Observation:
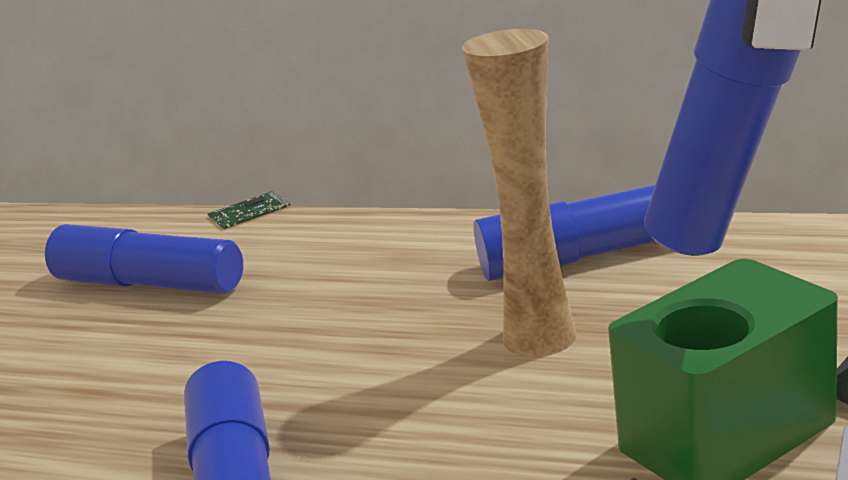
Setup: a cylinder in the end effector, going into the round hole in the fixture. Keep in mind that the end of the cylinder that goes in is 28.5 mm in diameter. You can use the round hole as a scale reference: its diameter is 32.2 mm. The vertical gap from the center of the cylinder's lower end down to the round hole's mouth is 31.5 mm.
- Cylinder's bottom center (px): (681, 235)
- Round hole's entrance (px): (702, 323)
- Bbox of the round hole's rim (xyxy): [657, 301, 748, 346]
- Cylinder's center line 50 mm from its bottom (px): (724, 112)
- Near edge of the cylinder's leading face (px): (681, 254)
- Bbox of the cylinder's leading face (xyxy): [648, 216, 715, 255]
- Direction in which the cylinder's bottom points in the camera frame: [-0.16, 0.82, 0.55]
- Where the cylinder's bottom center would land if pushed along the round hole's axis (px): (685, 312)
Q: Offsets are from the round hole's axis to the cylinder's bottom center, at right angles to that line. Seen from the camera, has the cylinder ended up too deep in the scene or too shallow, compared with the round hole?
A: Too deep
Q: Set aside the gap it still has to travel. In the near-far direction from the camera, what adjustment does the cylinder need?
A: Move it nearer the camera.
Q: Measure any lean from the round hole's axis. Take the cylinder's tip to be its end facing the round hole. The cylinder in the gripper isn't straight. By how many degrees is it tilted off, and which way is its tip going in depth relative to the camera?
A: 5°, tip away from the camera
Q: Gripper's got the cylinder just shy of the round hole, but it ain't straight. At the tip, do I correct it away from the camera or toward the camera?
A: Toward
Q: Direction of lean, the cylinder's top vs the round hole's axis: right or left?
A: Right
